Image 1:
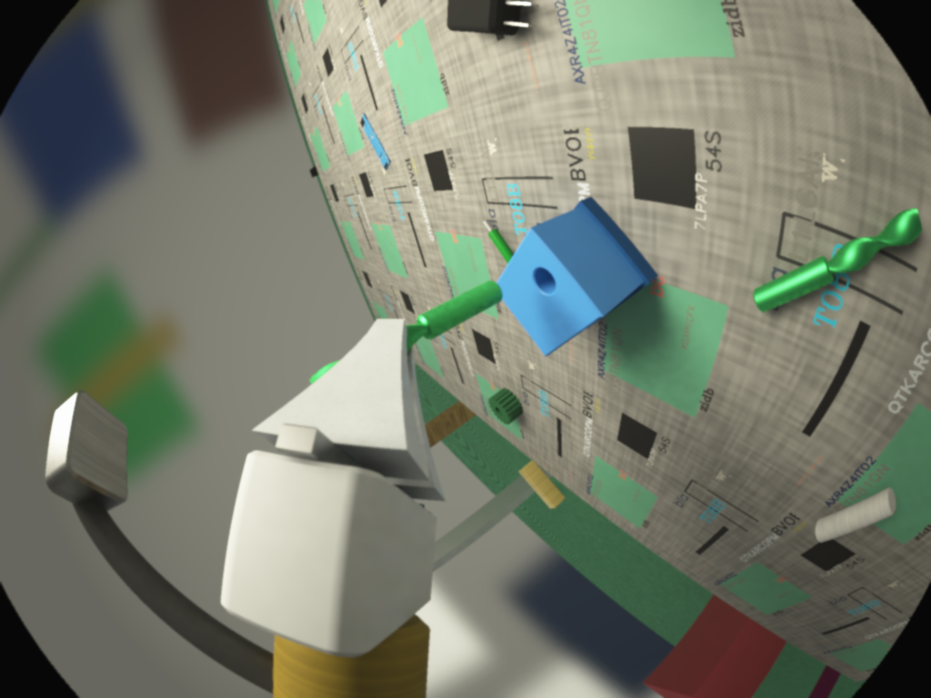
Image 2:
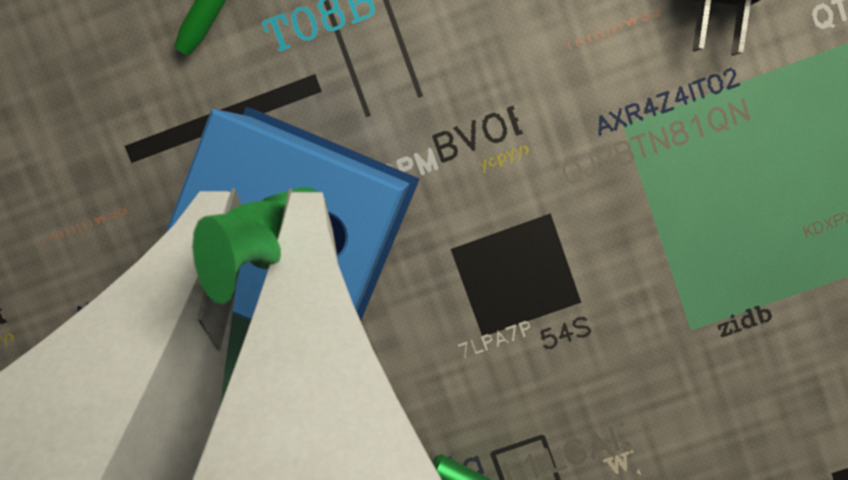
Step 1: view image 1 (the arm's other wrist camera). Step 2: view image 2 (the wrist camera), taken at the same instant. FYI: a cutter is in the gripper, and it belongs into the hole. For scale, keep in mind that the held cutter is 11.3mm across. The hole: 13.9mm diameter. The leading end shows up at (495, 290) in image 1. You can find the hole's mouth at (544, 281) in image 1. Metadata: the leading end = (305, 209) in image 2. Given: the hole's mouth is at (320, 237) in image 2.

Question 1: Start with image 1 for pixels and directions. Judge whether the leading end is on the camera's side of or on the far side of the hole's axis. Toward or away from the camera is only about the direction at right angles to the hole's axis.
far side
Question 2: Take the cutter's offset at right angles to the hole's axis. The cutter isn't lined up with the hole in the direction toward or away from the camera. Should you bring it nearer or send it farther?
Nearer
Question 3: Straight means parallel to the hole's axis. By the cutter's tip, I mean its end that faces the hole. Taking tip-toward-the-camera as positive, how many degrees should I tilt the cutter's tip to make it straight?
3 degrees
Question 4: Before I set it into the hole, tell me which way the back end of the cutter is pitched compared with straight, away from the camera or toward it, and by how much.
Toward the camera by 3°
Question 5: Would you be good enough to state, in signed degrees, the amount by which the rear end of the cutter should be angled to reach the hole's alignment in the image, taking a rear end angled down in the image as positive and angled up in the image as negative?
+2°
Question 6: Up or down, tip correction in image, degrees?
Up 2°
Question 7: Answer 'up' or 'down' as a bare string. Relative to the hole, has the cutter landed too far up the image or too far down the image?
up
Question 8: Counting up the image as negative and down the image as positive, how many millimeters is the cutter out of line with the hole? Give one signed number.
-7.8 mm
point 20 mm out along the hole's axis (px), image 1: (515, 299)
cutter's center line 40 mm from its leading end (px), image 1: (423, 328)
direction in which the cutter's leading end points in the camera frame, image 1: [0.78, -0.47, 0.41]
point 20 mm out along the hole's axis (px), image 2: (307, 246)
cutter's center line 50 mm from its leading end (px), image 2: (269, 229)
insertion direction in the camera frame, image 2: [0.02, -0.12, 0.99]
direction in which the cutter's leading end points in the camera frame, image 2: [-0.04, -0.11, 0.99]
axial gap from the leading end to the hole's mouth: 23.0 mm
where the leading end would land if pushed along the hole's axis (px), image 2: (320, 203)
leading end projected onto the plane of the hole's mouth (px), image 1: (529, 271)
